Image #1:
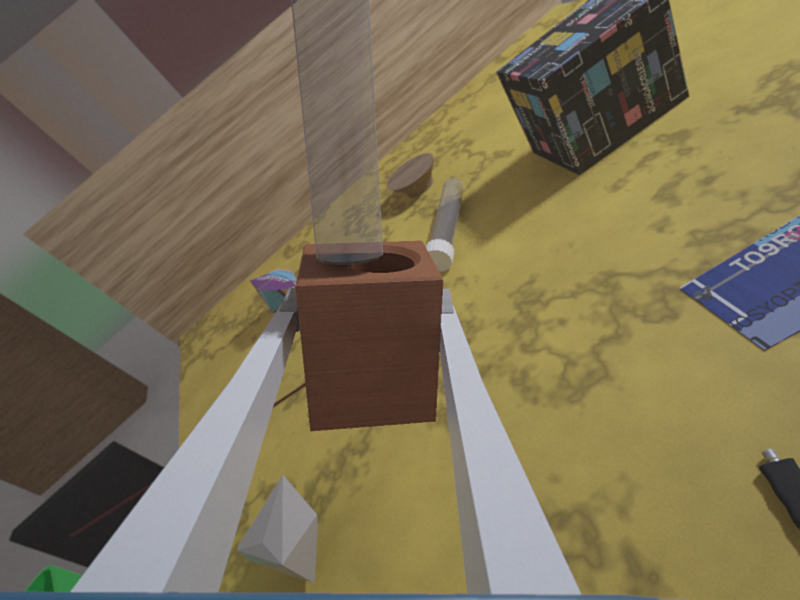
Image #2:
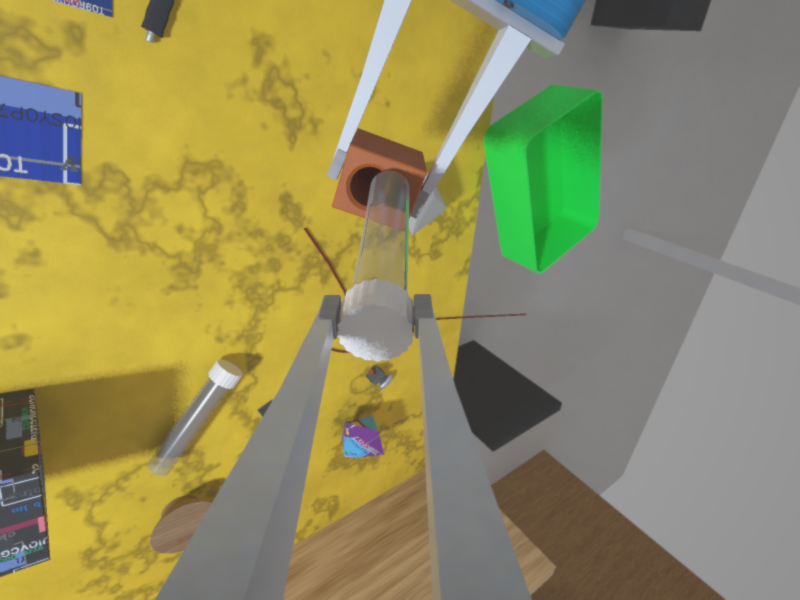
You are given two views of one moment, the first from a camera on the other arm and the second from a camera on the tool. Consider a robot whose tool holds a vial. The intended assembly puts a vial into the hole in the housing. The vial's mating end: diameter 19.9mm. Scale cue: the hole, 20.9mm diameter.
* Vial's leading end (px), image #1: x=350, y=258
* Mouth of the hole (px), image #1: x=381, y=257
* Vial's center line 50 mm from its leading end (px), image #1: x=336, y=74
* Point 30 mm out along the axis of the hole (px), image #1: x=380, y=157
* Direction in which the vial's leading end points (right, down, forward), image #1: [0.04, 0.96, 0.28]
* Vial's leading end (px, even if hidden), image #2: x=390, y=188
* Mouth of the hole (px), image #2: x=370, y=188
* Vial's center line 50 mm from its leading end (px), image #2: x=385, y=239
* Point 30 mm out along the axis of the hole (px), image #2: x=366, y=205
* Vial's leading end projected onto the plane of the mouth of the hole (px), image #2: x=390, y=187
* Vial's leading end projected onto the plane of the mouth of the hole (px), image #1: x=350, y=263
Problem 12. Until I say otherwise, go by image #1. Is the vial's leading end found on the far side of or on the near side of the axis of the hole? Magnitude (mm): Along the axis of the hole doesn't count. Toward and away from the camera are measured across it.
Near side, 4 mm
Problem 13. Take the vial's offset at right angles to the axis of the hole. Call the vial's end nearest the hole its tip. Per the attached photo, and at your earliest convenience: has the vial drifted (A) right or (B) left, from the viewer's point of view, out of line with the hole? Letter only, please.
B
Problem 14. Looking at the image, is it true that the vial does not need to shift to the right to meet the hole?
No
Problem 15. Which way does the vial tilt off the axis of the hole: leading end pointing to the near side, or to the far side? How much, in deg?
Near side, 9 degrees
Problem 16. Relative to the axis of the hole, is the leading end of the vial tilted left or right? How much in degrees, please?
Right, 2 degrees
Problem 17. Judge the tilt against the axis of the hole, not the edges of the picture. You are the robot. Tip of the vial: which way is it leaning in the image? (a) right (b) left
a
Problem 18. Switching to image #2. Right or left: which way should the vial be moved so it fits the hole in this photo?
left
